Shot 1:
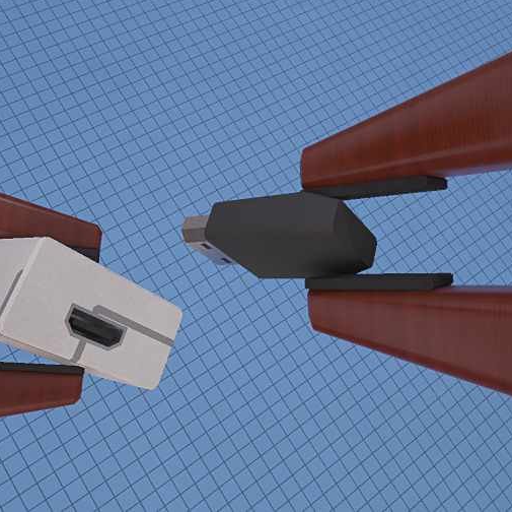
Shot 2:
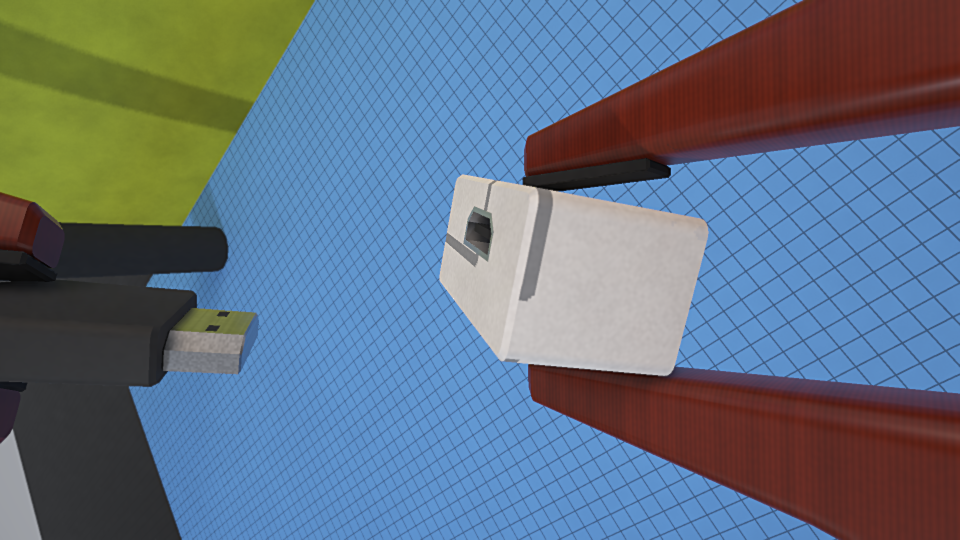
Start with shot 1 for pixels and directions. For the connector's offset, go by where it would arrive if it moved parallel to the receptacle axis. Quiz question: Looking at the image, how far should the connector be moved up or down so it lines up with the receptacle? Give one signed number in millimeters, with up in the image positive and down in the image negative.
-19 mm
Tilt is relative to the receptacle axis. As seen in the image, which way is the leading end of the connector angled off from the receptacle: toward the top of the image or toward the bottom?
bottom
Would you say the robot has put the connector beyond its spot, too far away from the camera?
Yes
